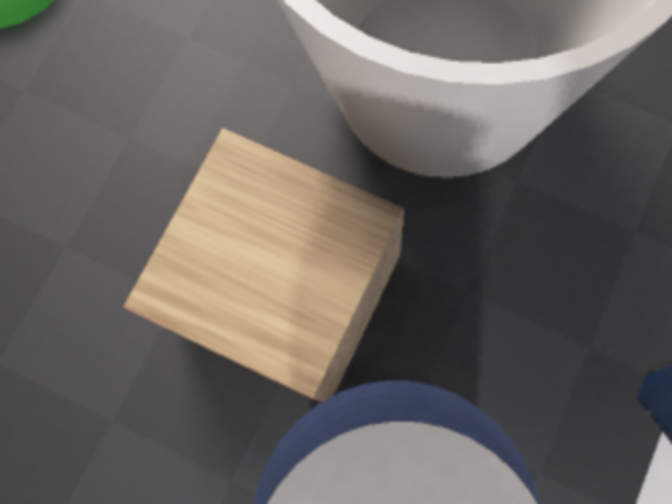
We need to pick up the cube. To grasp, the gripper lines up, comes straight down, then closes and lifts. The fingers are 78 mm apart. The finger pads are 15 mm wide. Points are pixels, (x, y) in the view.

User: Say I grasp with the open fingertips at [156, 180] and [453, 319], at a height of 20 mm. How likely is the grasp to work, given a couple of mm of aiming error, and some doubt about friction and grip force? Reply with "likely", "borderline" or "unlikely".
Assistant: likely
